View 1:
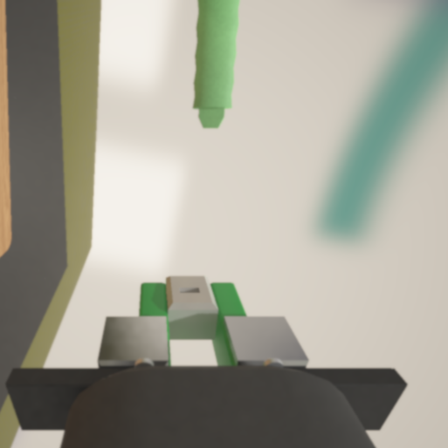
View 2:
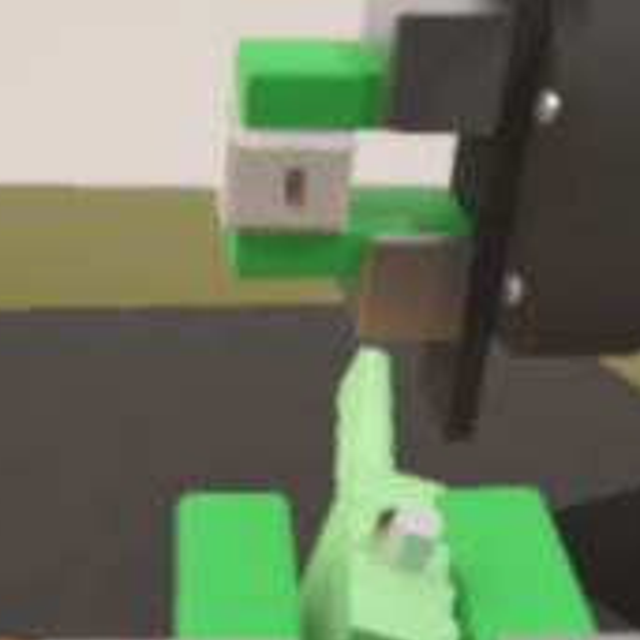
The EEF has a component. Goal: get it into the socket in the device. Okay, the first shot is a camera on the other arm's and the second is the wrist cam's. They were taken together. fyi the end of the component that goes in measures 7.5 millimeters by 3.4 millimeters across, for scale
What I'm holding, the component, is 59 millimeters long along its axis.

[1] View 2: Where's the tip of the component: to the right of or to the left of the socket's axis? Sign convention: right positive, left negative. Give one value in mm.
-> 3.9

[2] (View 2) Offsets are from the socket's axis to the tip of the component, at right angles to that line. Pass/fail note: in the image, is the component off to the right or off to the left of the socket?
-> Off to the right

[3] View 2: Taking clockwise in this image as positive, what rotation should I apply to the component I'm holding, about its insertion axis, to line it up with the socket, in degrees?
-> -13°

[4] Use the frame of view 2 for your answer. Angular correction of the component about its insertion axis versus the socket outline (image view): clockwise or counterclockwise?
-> counterclockwise

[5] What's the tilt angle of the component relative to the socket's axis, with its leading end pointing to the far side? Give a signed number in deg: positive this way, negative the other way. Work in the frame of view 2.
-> 3

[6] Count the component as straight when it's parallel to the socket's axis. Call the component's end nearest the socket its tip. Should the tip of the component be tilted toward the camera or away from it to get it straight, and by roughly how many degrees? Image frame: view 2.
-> Toward the camera, 3°

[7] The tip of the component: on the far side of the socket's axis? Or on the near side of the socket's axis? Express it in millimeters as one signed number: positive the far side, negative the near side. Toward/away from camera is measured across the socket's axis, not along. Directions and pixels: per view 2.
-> -1.9

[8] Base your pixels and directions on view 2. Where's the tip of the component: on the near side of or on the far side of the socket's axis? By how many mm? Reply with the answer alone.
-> Near side, 1.9 mm

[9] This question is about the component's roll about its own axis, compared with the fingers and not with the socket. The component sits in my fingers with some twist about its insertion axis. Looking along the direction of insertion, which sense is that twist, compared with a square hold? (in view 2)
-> Clockwise

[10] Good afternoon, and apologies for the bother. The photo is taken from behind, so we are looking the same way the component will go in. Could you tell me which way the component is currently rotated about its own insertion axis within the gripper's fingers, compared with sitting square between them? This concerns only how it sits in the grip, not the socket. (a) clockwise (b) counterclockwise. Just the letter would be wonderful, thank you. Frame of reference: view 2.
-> a
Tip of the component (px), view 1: (210, 128)
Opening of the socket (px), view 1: (189, 290)
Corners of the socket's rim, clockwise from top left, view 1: (179, 287), (198, 287), (200, 292), (179, 292)
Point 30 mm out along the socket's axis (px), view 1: (193, 218)
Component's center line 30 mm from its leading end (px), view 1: (218, 10)
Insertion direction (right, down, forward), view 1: [0.00, 0.91, 0.40]
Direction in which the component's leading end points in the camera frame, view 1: [-0.01, 0.96, 0.28]
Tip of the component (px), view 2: (364, 364)
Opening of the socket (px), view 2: (295, 189)
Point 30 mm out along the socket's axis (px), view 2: (313, 272)
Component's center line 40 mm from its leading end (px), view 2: (364, 572)
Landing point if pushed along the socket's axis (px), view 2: (315, 174)
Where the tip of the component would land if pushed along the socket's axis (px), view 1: (198, 294)

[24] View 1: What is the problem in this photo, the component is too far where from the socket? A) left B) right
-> B
